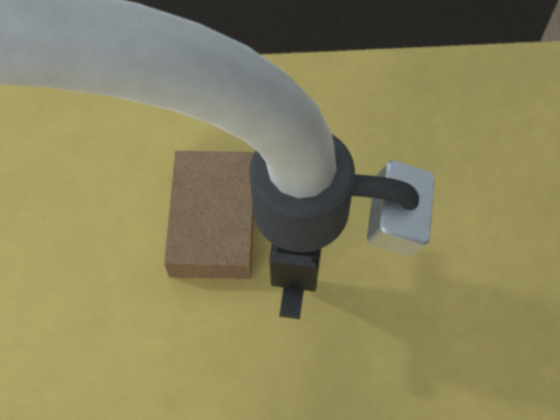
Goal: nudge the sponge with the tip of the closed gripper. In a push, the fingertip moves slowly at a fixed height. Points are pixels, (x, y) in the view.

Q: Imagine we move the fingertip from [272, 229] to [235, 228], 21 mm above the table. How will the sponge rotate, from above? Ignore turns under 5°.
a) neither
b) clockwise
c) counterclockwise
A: b
